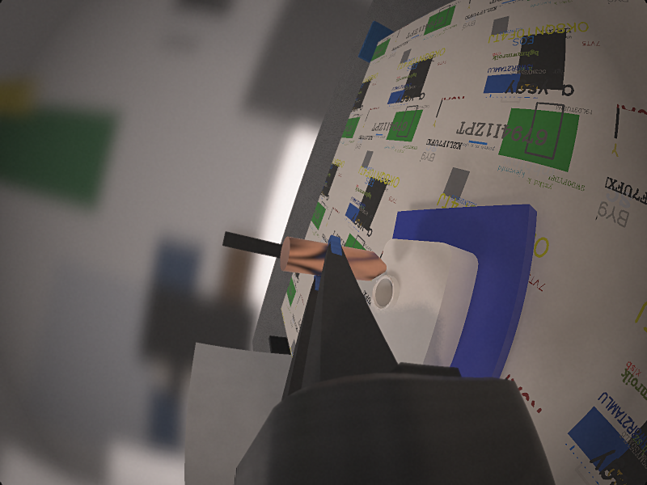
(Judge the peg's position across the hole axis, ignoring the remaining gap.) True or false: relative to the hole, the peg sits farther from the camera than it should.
False
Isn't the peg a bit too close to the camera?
Yes
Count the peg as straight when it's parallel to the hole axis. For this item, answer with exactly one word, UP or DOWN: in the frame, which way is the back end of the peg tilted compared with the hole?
DOWN
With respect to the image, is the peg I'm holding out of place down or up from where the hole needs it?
up
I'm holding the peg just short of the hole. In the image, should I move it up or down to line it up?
down
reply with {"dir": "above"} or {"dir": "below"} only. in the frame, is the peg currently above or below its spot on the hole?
{"dir": "above"}
